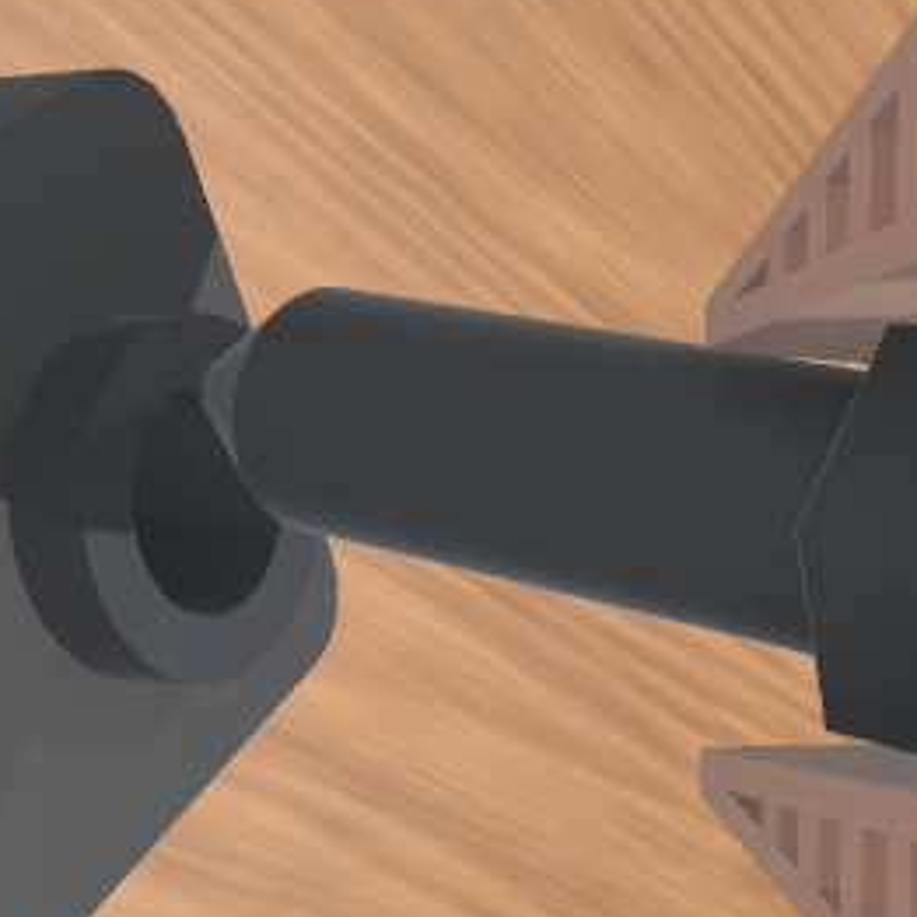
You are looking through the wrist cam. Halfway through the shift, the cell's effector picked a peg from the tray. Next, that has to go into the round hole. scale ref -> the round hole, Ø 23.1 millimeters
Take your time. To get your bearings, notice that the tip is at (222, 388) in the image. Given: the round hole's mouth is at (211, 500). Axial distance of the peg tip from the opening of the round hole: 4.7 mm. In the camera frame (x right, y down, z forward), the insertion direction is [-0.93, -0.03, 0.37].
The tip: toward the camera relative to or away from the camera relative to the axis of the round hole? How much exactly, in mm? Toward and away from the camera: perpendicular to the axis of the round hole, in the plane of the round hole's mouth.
toward, 3.9 mm
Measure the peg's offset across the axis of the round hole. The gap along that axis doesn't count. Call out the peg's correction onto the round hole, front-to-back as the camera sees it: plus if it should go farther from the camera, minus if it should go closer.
+3.9 mm
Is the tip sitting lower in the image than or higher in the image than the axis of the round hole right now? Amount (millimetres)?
higher, 10.8 mm
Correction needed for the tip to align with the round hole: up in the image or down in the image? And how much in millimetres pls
down, 10.8 mm
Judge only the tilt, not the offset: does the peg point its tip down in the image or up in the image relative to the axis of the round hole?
up
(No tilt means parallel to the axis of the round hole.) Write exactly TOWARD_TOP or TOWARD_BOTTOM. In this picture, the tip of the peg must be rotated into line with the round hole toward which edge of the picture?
TOWARD_BOTTOM
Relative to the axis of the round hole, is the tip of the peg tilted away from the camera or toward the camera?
away
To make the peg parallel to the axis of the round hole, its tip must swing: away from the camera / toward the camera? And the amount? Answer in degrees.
toward, 9.6°
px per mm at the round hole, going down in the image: 10.2
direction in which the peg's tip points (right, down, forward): [-0.85, -0.20, 0.49]
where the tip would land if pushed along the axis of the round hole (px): (181, 389)
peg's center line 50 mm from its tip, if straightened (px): (700, 382)
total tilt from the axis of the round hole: 13.1°
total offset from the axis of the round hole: 11.5 mm
